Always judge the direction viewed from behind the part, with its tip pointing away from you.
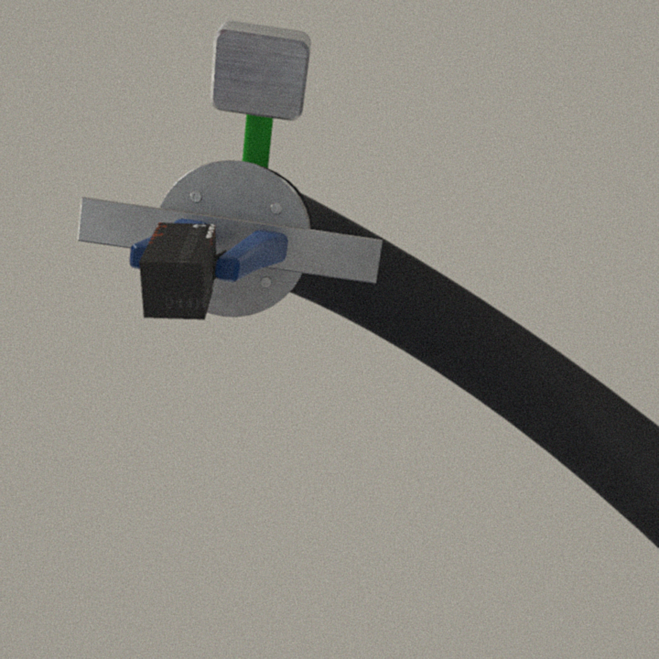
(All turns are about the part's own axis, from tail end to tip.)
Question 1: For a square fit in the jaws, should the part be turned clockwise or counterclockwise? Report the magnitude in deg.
counterclockwise, 6 degrees
